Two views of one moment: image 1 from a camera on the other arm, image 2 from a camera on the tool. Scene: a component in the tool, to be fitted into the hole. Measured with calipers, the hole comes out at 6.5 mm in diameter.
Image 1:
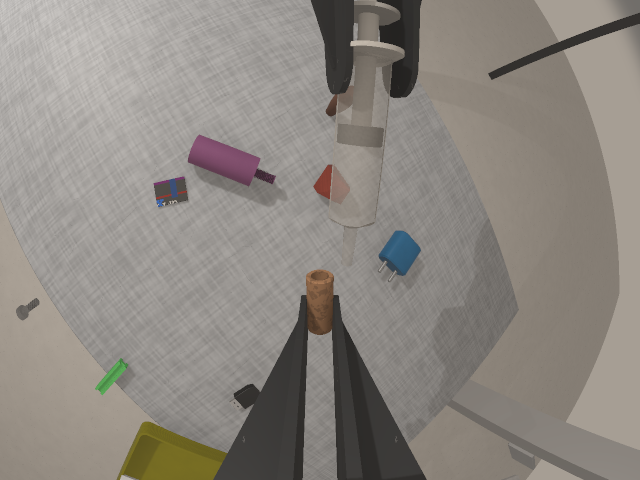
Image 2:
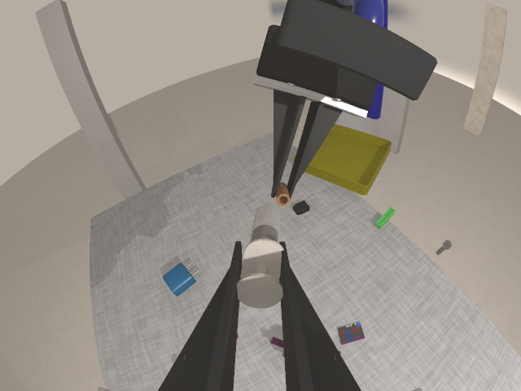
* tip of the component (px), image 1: [346, 263]
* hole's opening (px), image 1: [319, 275]
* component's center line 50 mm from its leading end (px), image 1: [361, 124]
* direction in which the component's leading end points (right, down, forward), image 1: [-0.06, 0.91, 0.41]
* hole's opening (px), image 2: [283, 200]
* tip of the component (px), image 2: [268, 204]
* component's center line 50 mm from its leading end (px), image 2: [264, 242]
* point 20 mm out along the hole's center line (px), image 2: [285, 213]
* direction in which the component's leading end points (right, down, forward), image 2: [0.07, -0.37, 0.92]
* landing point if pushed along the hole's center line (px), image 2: [268, 203]
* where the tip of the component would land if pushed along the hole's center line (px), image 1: [346, 268]

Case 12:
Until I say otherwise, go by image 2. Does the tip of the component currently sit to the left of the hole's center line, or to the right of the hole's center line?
left

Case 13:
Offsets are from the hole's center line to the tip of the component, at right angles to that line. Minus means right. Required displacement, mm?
-11.2 mm

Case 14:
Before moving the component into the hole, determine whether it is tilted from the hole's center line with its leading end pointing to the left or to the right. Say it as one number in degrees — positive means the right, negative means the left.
3

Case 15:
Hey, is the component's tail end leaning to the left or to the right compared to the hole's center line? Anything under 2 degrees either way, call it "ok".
left

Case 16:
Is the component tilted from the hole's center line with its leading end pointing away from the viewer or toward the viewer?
away

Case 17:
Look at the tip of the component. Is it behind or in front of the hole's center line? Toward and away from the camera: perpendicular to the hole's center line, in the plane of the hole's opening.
behind

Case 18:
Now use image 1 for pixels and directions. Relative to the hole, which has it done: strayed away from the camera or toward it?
away

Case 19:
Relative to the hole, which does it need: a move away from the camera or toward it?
toward
